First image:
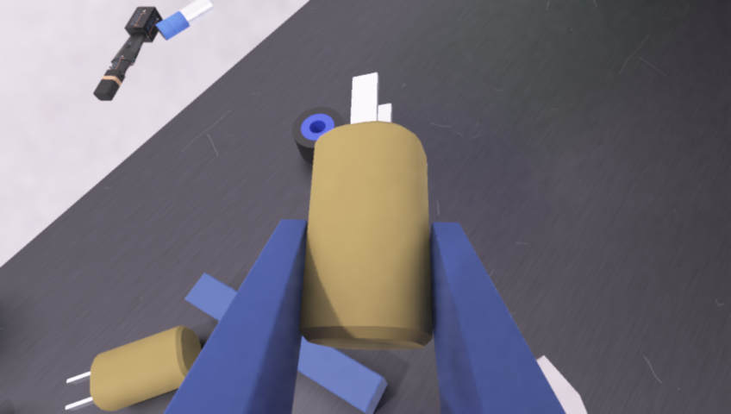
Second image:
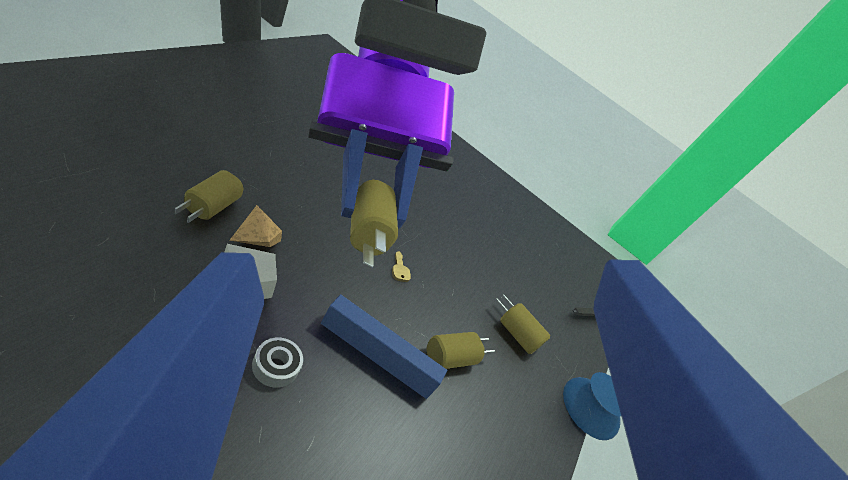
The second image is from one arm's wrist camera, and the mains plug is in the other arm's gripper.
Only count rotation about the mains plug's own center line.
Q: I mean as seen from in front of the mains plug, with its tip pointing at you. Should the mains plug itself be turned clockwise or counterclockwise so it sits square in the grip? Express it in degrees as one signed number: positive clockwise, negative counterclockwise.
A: -18
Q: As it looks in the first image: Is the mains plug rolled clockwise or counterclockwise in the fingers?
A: Counterclockwise
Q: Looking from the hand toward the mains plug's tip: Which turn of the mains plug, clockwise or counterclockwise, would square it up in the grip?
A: Clockwise
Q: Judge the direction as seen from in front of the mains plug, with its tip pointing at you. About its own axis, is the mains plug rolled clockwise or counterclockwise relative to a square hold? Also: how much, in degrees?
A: Clockwise, 18°
